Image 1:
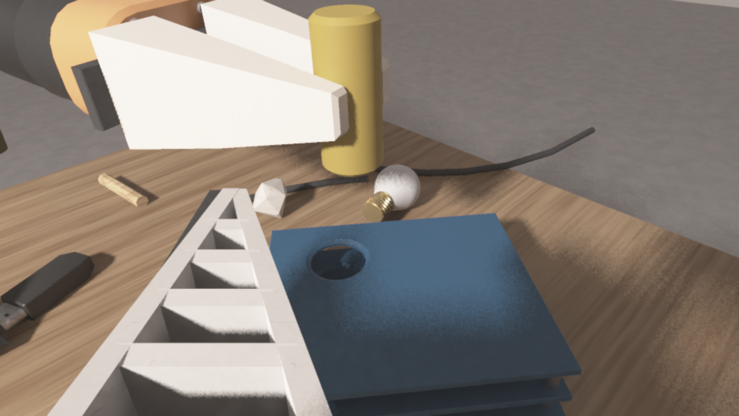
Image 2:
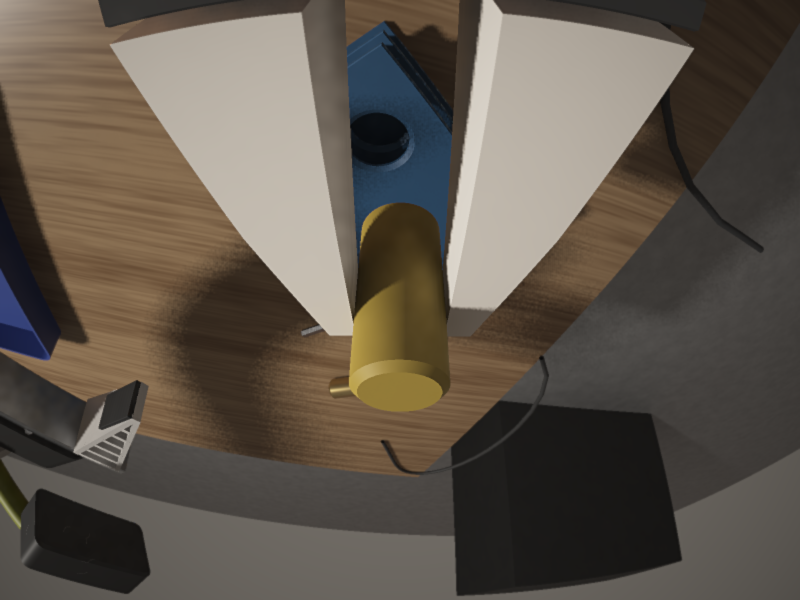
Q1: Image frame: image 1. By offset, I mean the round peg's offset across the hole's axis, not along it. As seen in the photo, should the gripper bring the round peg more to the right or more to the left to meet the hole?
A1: It should bring it more to the left.
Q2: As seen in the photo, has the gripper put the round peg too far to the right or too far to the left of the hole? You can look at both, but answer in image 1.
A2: It has put it too far to the right.
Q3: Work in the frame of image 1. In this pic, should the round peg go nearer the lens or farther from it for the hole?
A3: Nearer
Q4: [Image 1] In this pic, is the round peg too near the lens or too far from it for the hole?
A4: Too far
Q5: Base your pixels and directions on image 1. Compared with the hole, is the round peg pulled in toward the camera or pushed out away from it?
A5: Pushed out
